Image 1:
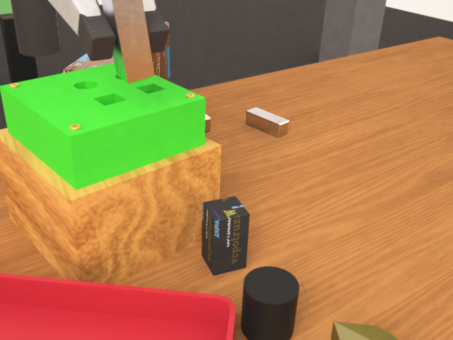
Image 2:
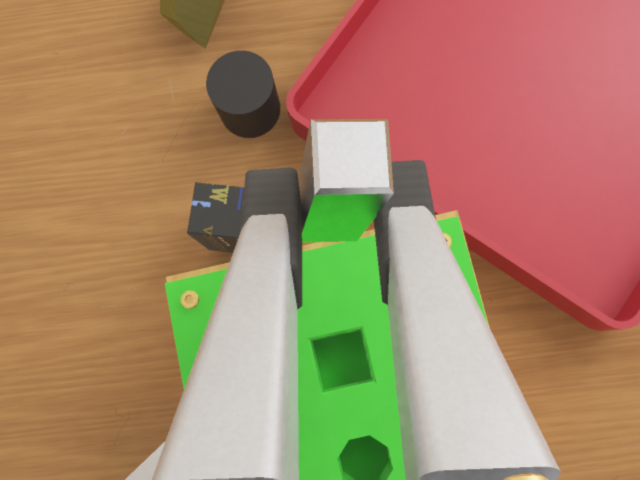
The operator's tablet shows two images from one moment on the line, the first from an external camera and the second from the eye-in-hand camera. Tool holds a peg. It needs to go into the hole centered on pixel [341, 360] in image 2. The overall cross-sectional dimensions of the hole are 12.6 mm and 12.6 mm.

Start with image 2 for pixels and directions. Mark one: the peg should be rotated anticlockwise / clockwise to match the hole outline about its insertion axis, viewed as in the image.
anticlockwise

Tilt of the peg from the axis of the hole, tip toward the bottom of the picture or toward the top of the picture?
down

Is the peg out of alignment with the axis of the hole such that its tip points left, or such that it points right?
left

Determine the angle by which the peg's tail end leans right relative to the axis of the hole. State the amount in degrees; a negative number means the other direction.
8

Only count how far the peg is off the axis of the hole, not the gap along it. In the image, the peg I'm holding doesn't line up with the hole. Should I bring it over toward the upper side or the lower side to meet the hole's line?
lower

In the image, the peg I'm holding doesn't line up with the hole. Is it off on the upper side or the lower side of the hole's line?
upper
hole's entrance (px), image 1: [110, 98]
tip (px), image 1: [135, 76]
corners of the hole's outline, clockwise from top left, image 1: [92, 97], [114, 92], [128, 99], [105, 105]
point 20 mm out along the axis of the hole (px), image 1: [106, 58]
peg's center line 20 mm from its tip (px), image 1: [127, 31]
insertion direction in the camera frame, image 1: [-0.04, 0.87, 0.49]
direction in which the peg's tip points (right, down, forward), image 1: [0.07, 0.82, 0.57]
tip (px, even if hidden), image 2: [326, 214]
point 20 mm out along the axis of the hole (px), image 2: [341, 361]
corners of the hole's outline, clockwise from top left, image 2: [309, 339], [361, 328], [373, 381], [321, 392]
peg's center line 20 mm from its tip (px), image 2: [338, 187]
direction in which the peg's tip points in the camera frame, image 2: [-0.09, 0.21, 0.97]
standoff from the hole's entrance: 20 mm
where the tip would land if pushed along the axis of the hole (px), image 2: [328, 232]
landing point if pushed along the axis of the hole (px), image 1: [138, 120]

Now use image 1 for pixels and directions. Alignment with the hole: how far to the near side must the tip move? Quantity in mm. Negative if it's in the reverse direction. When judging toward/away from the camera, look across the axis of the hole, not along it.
-29

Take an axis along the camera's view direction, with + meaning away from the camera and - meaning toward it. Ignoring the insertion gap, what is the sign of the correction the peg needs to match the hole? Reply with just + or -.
+

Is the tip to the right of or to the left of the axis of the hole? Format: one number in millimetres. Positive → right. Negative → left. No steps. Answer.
12

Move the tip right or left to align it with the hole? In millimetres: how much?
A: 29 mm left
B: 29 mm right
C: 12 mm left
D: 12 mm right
C
